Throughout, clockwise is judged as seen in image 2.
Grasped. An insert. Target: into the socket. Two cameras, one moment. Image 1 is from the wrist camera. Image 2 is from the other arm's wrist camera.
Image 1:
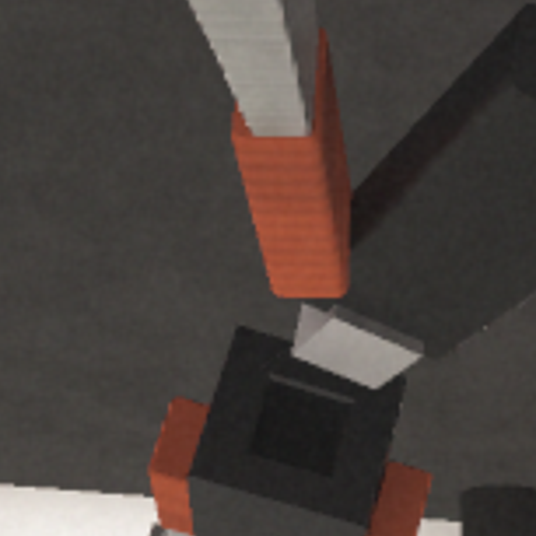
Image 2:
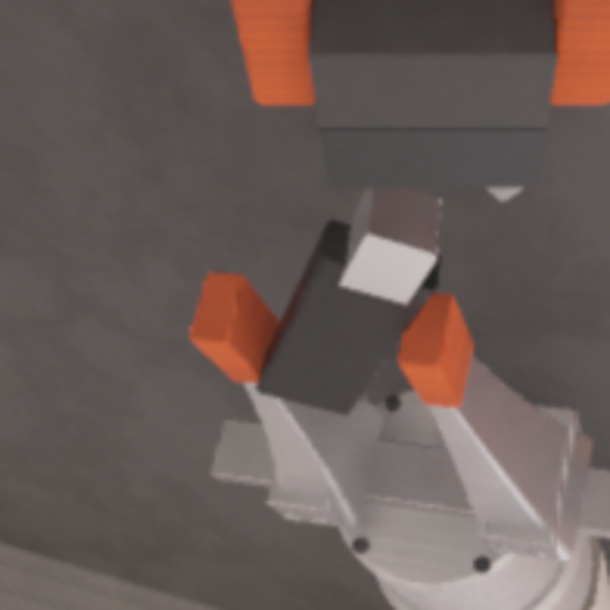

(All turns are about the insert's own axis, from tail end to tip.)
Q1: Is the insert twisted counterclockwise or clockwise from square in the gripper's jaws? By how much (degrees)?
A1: 11 deg counterclockwise
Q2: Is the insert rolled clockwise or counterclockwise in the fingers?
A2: counterclockwise
